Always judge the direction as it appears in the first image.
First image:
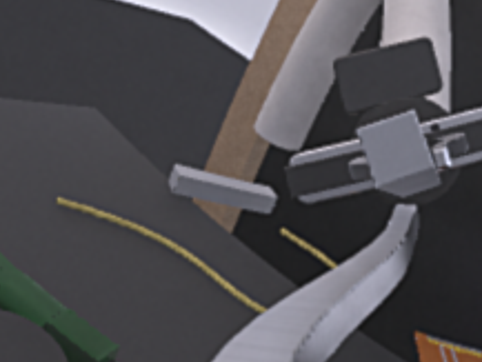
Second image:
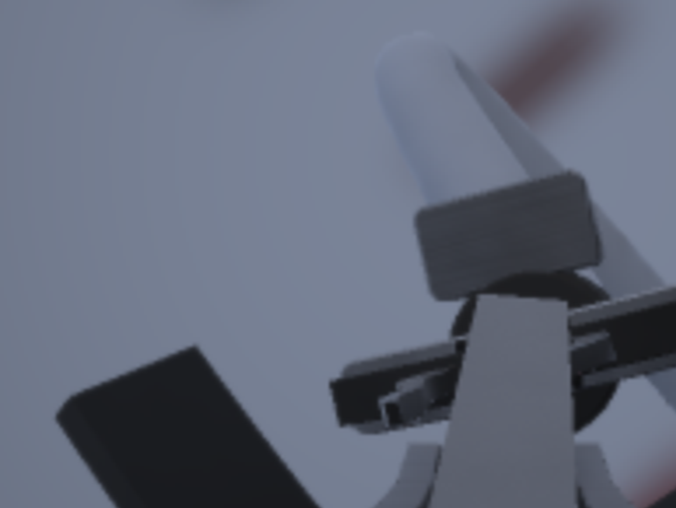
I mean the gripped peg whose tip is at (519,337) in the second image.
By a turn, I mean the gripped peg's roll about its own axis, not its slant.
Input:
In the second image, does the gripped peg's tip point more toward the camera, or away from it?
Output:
away
